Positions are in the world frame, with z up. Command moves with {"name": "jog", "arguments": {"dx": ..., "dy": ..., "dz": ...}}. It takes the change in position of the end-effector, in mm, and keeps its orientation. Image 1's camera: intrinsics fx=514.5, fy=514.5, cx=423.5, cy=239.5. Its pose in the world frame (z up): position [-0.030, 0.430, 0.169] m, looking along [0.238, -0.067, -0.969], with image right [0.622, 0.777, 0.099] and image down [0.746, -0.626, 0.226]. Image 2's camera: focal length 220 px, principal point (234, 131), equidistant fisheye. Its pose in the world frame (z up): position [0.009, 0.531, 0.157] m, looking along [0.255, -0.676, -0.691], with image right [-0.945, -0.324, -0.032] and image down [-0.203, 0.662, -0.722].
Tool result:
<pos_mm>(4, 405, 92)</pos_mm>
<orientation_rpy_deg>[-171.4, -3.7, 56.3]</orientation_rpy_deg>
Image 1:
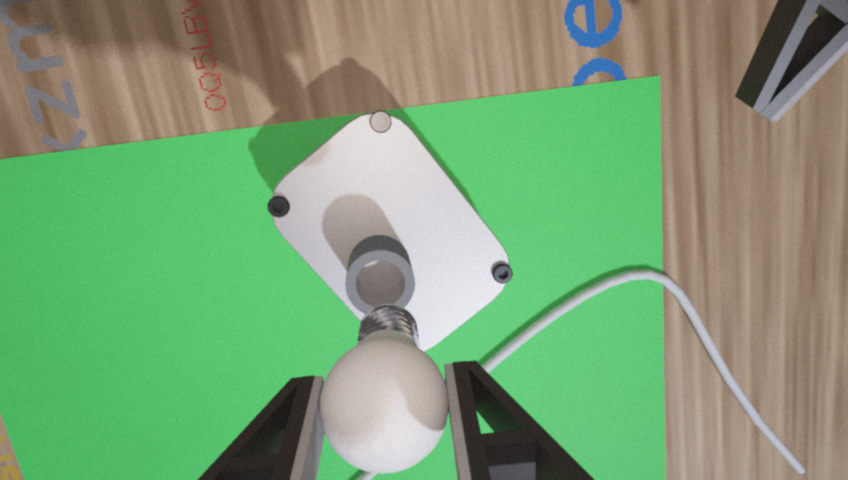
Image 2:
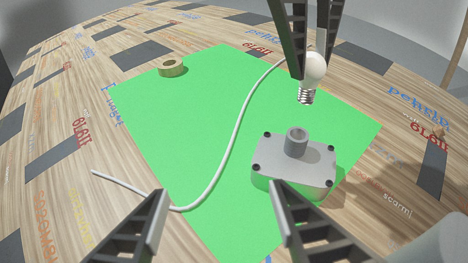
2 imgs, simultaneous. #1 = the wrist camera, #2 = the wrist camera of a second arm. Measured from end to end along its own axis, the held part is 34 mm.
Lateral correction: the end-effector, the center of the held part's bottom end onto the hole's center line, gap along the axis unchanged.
{"name": "jog", "arguments": {"dx": 0, "dy": -1, "dz": 0}}
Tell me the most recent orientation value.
[-171.4, -3.7, 56.3]
